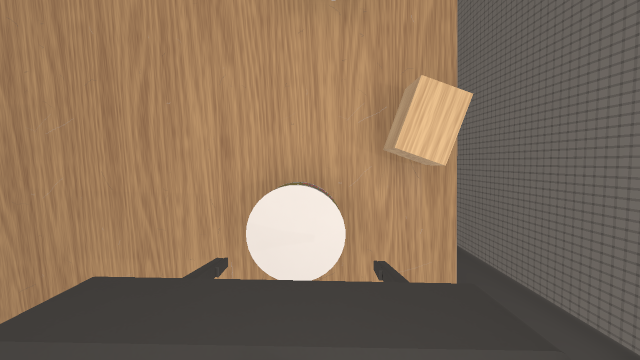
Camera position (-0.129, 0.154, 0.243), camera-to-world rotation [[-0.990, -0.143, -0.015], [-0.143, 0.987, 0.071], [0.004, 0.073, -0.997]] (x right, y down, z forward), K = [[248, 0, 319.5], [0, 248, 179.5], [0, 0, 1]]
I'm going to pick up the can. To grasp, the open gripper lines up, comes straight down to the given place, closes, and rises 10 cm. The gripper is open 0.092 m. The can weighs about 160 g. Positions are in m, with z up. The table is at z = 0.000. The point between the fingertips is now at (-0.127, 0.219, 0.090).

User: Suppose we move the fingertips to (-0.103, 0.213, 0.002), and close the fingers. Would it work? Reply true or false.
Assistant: false
